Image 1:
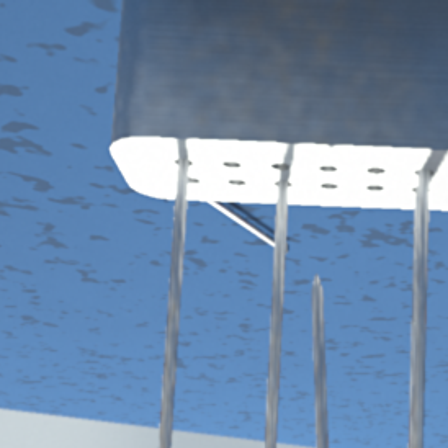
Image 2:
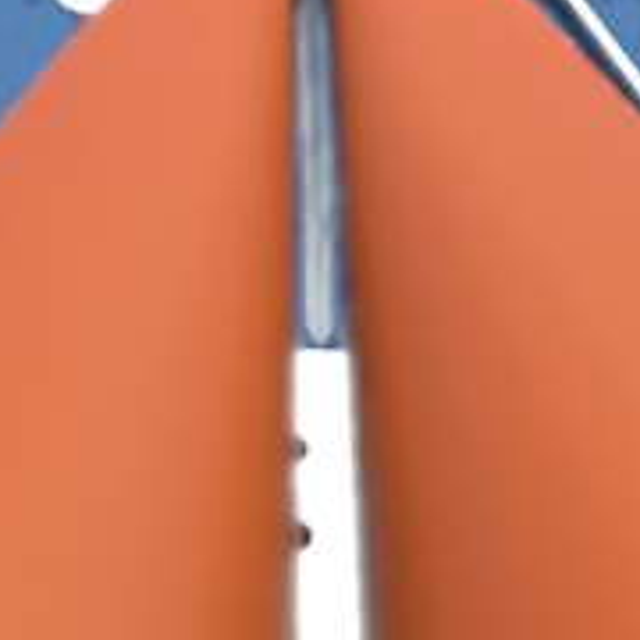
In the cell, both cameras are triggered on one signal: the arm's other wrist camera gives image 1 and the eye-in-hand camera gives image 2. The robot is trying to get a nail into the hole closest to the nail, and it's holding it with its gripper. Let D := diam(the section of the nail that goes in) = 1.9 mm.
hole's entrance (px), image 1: (329, 186)
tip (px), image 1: (316, 273)
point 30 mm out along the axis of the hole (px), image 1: (321, 367)
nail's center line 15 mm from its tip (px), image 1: (319, 365)
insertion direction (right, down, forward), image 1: [0.03, -0.98, 0.17]
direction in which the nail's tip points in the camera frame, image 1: [-0.05, -0.97, 0.22]
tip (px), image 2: (320, 344)
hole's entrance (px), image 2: (290, 448)
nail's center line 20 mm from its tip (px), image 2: (315, 168)
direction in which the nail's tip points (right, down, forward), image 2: [0.04, 0.74, 0.67]
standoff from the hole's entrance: 15 mm
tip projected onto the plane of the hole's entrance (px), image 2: (309, 471)
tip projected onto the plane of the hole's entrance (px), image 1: (320, 181)
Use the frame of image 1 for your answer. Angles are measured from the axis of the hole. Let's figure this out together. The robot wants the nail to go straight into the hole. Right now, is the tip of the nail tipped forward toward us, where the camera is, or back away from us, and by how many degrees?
Back away from us, 3 degrees.
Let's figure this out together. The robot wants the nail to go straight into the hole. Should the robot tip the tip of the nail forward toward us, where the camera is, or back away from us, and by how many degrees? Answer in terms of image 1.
Forward toward us, 3 degrees.
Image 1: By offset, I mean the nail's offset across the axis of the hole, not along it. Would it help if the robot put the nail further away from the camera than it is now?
Yes
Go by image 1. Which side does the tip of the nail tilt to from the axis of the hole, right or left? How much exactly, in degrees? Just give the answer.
4 deg left
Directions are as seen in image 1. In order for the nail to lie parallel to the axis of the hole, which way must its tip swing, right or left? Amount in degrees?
4 deg right
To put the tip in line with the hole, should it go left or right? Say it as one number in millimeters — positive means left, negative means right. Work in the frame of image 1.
-1
